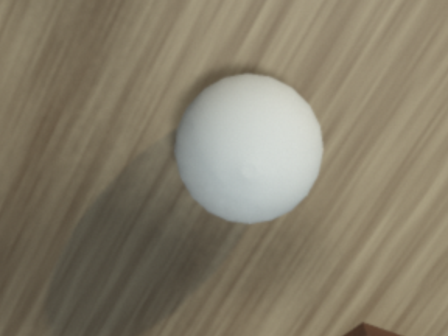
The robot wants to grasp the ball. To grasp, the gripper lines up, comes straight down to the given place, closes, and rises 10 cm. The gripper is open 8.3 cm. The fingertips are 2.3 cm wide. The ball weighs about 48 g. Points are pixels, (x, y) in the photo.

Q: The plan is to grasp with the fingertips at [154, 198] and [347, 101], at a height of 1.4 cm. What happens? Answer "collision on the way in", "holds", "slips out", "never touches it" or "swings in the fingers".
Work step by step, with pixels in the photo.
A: Way in: clear.
The fingers overlap it by 3.9 cm from their tips.
Width at the pads: 5.2 cm
Once gripped, the pads press on it head-on.
Weight: about 48 g
Center of mass: [248, 149], 0.4 cm horizontally from the middle of where it's gripped
The pads can hold that.
Answer: holds
